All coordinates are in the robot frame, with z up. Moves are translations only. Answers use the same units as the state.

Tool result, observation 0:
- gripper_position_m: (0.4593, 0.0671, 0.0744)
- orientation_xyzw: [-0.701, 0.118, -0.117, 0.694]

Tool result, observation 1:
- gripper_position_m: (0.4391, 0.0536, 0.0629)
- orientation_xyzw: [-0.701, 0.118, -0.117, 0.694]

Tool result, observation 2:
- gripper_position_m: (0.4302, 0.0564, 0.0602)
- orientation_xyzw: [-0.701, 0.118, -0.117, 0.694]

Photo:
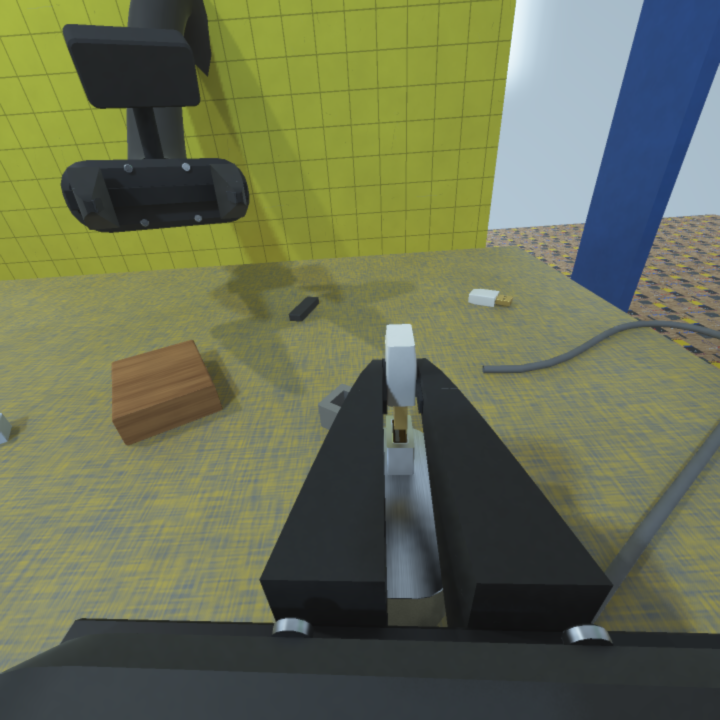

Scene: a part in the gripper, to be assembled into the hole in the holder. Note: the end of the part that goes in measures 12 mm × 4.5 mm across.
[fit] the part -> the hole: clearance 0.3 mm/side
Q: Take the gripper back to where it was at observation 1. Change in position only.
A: (0.0089, -0.0028, 0.0027)
